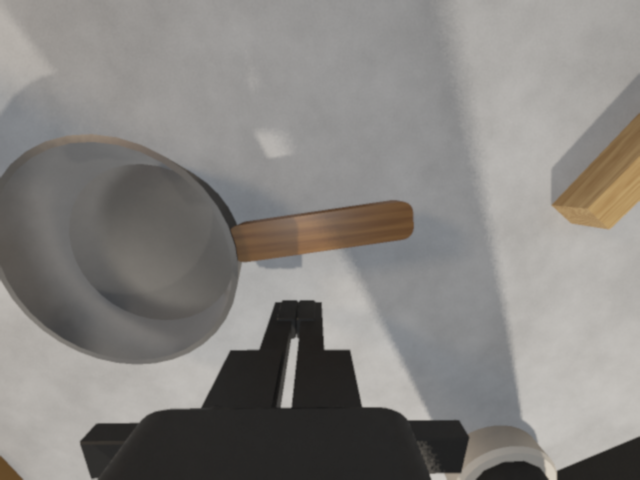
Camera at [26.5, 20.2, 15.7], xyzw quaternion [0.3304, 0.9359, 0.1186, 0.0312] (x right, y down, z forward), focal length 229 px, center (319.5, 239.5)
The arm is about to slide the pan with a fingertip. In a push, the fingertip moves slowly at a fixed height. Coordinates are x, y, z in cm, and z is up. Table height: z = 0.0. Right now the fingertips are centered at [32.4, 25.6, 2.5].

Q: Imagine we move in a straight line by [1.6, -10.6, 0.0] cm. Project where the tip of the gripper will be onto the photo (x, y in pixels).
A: [155, 193]

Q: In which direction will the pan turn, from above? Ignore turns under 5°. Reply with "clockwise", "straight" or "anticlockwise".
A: anticlockwise
